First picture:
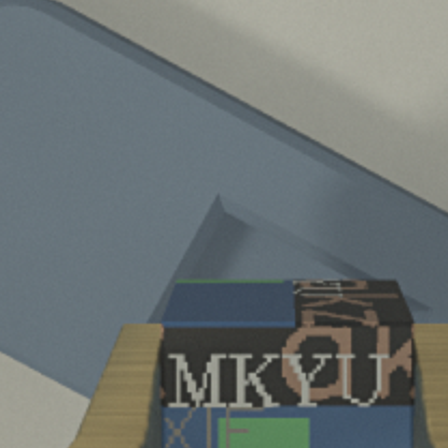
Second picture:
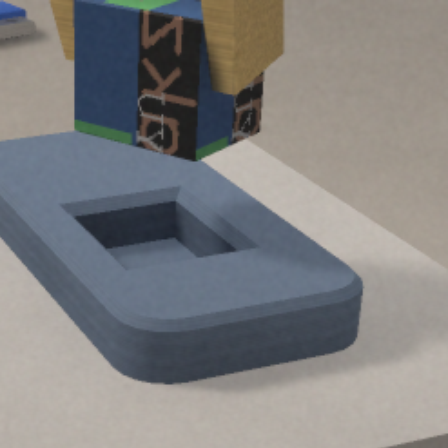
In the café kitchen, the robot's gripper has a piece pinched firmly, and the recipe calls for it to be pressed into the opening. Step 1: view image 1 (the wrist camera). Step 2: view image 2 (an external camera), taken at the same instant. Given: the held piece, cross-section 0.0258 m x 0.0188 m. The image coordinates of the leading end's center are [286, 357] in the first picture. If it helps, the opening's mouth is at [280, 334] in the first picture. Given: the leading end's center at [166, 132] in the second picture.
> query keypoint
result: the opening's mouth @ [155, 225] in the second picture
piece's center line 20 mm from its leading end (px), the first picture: [287, 406]

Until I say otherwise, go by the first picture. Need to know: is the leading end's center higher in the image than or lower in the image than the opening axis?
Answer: higher

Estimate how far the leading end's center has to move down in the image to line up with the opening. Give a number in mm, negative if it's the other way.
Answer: 1.3

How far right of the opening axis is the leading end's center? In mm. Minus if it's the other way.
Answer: 0.8

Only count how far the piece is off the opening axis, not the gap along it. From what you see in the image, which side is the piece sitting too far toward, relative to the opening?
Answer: The right
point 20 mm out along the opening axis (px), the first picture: [279, 375]
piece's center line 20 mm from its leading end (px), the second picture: [170, 14]
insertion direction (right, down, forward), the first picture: [-0.01, -0.05, 1.00]
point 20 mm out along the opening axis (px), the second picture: [158, 115]
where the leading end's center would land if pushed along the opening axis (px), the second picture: [163, 223]
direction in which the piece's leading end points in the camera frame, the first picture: [0.00, -0.05, 1.00]
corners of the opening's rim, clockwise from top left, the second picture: [73, 206], [176, 190], [244, 244], [132, 263]
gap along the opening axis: 16.8 mm
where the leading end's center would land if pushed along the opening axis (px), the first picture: [286, 324]

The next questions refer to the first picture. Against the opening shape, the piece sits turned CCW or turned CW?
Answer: CCW
